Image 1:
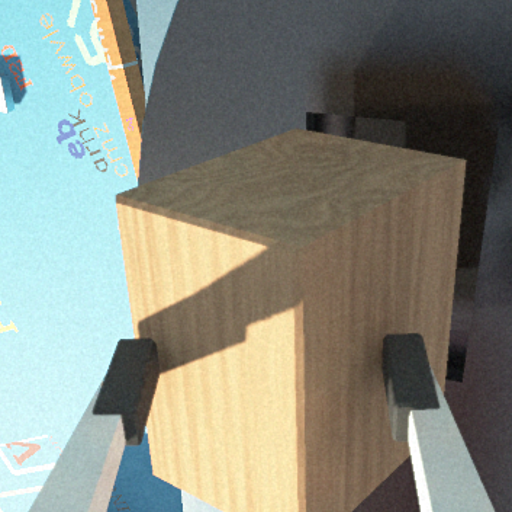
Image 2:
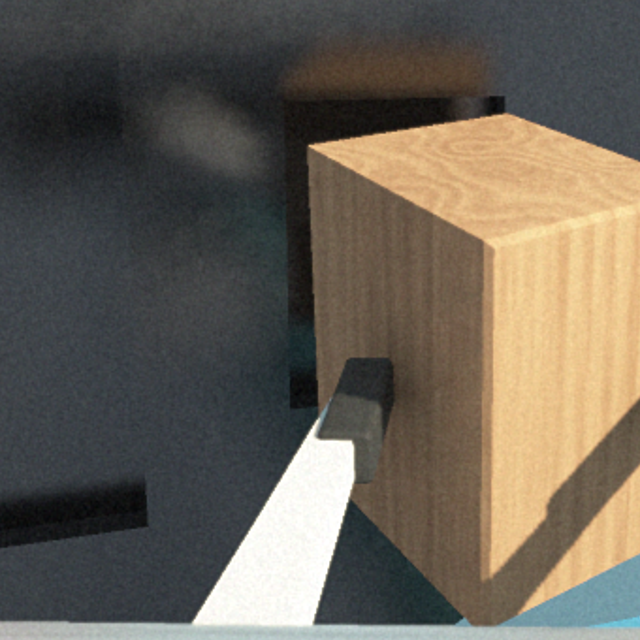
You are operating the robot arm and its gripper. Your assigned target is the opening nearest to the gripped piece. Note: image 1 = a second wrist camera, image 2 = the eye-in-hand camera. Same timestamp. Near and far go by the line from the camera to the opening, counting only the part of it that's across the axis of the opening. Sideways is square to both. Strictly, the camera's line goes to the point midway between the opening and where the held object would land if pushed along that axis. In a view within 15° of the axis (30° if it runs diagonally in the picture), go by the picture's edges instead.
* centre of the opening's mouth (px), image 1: [389, 255]
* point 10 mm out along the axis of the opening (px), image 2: [408, 275]
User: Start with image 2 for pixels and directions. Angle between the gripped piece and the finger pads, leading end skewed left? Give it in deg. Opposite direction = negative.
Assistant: 37
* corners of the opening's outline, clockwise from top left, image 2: [283, 101], [505, 96], [494, 386], [290, 409]
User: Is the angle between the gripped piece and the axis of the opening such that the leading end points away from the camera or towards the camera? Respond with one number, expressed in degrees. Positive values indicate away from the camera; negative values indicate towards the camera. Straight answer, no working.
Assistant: -9
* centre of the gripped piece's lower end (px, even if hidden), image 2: [413, 286]
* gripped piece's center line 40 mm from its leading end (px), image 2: [560, 383]
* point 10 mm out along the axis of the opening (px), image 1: [377, 274]
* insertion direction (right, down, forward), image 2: [-0.32, -0.28, 0.90]
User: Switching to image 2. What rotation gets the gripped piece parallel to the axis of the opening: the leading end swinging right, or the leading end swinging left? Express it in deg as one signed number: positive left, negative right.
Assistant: -16
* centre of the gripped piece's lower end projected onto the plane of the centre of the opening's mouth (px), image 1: [389, 252]
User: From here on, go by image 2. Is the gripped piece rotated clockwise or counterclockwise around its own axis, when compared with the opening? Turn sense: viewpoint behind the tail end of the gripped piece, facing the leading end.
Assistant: counterclockwise
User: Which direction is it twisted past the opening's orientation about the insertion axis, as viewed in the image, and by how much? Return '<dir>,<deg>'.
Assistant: counterclockwise,2
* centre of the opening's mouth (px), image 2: [396, 254]
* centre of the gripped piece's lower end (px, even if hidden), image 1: [373, 279]
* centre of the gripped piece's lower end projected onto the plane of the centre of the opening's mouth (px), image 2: [396, 257]
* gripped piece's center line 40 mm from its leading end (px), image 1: [244, 362]
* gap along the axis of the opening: 14 mm
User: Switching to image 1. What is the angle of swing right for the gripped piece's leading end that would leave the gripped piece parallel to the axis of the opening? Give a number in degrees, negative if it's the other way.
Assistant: -17
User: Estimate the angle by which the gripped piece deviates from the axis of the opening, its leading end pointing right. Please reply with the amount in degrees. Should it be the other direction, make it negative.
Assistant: 17
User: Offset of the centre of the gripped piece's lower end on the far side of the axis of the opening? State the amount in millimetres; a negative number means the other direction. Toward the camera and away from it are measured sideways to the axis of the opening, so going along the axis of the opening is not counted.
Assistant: -1
